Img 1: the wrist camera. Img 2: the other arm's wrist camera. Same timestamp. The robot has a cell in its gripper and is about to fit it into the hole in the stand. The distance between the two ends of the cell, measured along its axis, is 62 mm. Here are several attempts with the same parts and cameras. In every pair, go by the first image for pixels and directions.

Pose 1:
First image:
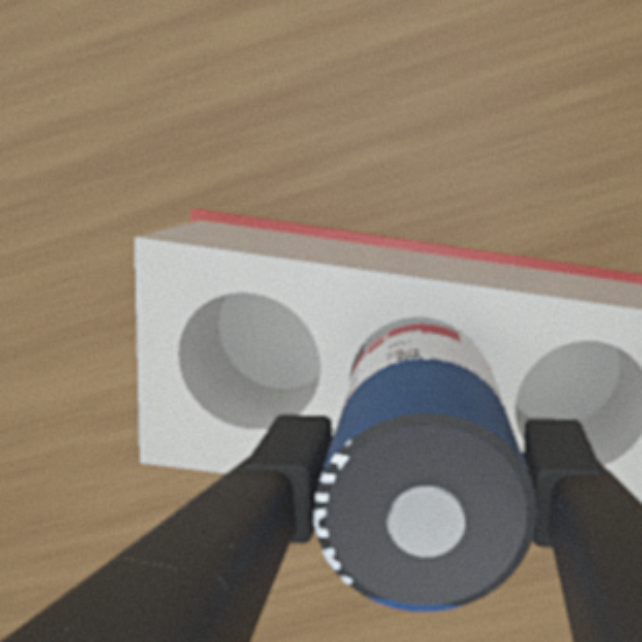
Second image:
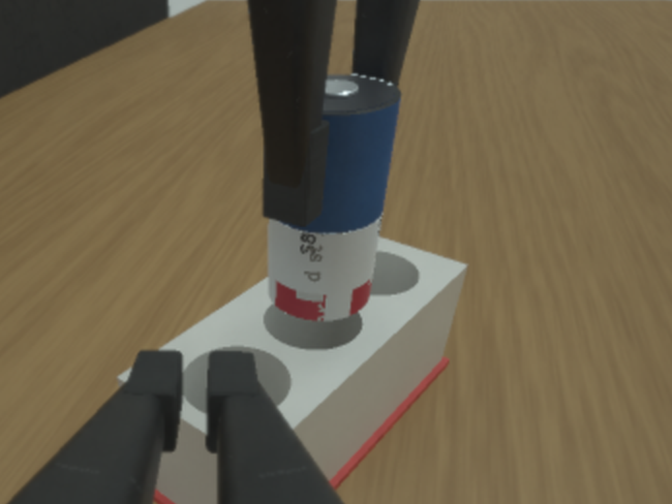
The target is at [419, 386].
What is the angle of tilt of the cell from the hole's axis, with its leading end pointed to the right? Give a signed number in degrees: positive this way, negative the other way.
-2
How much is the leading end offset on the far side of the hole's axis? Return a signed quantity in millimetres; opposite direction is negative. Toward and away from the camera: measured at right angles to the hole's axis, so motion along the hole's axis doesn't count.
-1.8
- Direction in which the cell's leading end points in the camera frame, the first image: [-0.05, -0.37, 0.93]

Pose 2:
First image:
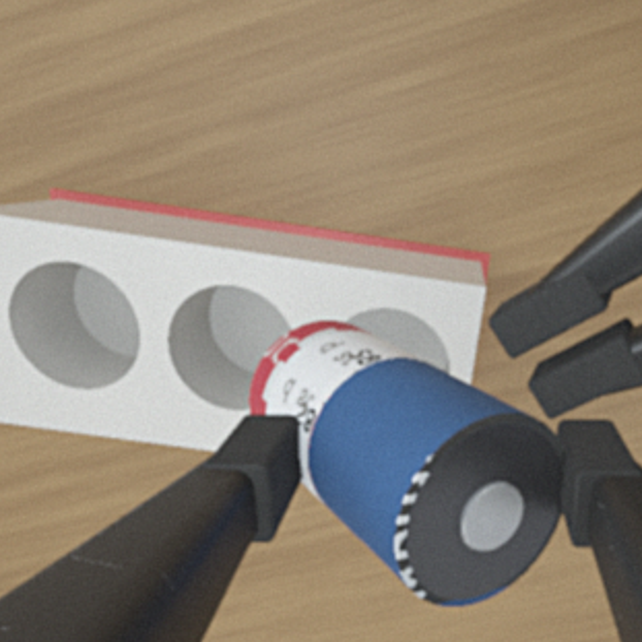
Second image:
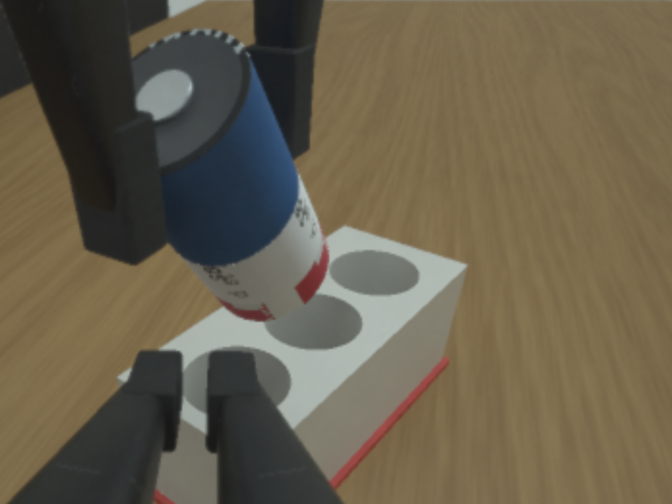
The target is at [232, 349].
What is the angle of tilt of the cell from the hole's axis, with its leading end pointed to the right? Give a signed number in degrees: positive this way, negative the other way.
-34
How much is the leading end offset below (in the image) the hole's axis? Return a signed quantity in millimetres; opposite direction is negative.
+0.8
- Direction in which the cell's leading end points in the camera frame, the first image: [-0.56, -0.36, 0.75]
